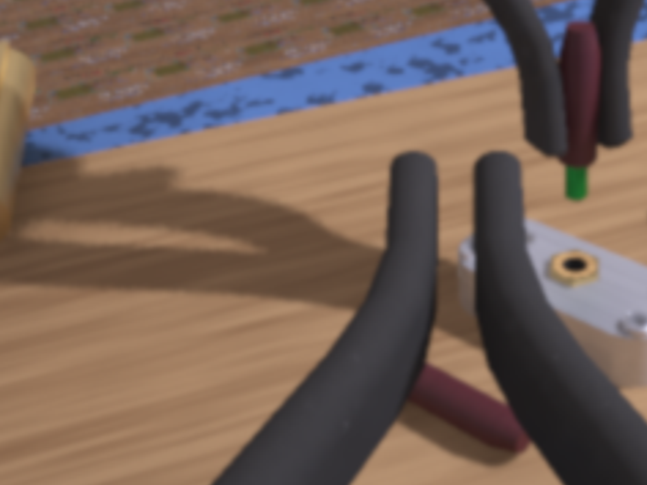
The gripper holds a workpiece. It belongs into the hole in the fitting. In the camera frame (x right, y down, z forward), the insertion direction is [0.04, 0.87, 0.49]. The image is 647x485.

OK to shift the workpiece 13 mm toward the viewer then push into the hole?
Yes. It's already straight, so go ahead.
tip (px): (575, 197)
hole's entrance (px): (574, 264)
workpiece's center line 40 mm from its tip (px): (579, 45)
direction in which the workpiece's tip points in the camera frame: [0.04, 0.87, 0.48]
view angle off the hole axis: 54 deg
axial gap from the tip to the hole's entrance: 10 mm
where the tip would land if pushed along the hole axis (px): (575, 232)
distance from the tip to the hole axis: 13 mm
